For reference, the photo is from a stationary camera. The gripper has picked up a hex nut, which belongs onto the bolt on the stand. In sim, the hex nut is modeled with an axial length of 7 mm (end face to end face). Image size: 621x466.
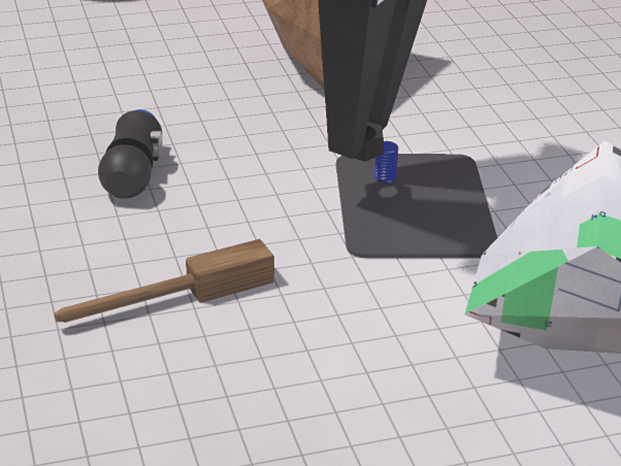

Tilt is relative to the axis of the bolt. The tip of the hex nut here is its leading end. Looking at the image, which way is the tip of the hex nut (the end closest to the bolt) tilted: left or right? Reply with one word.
right

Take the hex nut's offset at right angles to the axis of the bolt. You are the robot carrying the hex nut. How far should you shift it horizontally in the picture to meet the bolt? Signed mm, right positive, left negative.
+8 mm

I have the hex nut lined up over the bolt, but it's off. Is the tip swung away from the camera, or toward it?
Away from the camera.

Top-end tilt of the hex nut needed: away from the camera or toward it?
The top end needs tilting 8° away from the camera.

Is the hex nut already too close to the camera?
Yes
